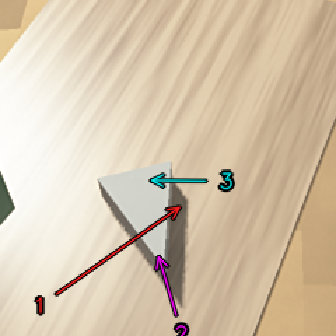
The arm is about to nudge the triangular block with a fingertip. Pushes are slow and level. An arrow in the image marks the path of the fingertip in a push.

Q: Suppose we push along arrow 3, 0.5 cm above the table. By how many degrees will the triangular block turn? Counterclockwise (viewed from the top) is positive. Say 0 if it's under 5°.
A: 35
